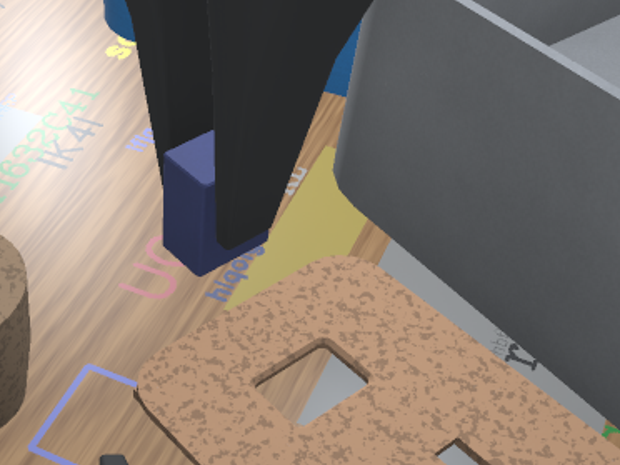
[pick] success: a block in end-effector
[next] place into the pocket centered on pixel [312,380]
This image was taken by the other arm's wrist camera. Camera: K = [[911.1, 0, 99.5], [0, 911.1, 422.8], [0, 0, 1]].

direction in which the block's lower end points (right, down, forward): [0.04, 0.60, 0.80]

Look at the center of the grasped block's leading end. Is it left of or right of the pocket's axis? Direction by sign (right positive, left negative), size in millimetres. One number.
-25.5

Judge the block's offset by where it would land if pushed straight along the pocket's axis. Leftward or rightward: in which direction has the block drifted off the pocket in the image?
Leftward
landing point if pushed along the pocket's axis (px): x=212, y=281
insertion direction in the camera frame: [0.04, 0.59, 0.80]

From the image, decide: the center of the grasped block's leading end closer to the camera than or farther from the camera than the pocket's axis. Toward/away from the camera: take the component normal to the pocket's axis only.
farther

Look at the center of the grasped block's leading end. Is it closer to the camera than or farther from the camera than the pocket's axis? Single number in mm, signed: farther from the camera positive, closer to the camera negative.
26.5
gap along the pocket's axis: 12.1 mm
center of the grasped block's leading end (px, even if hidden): x=215, y=243
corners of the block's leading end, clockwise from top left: x=162, y=245, x=230, y=210, x=267, y=241, x=198, y=277

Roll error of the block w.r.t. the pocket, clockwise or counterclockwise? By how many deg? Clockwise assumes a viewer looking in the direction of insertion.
clockwise, 1 degree
